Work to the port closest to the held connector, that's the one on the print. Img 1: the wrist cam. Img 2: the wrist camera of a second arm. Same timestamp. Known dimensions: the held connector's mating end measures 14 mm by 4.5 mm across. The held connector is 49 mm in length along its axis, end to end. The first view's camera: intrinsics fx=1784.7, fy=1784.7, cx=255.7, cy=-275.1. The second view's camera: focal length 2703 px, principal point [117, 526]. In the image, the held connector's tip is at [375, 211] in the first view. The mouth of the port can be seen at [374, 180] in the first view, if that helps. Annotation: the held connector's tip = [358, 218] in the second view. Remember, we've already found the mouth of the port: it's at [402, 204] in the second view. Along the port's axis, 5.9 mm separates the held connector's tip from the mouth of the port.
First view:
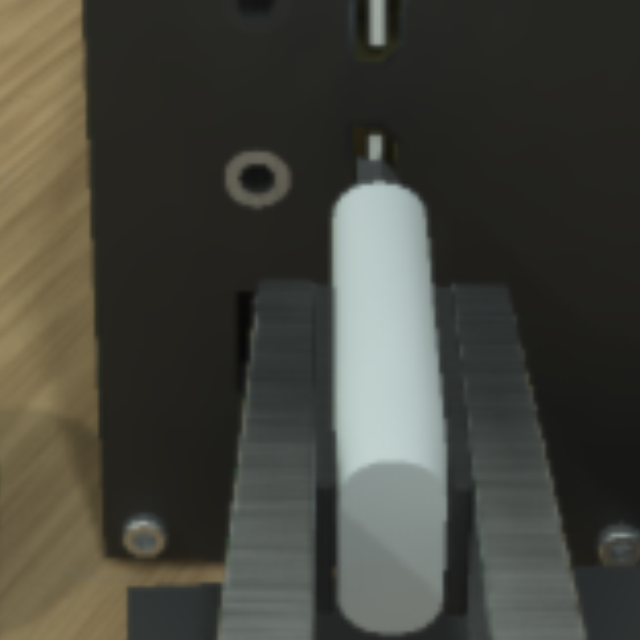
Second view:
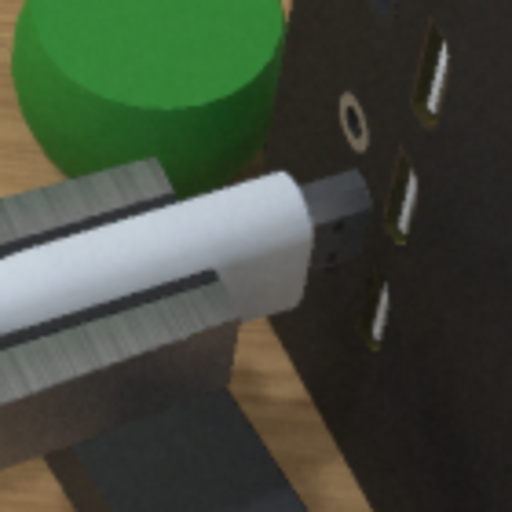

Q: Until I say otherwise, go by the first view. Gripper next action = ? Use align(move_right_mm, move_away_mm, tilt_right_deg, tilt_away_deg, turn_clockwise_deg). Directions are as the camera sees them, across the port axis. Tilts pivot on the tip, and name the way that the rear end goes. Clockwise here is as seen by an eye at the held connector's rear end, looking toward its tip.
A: align(0.0, 0.0, 0, 0, 0)
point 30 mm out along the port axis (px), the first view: [382, 355]
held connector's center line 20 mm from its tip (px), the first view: [381, 328]
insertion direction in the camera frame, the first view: [0.03, -0.34, 0.94]
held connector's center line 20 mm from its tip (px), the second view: [208, 265]
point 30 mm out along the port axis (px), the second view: [176, 275]
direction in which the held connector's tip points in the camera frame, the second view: [0.92, -0.31, 0.25]
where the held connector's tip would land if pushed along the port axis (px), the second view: [402, 204]
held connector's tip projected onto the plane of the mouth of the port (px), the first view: [374, 181]
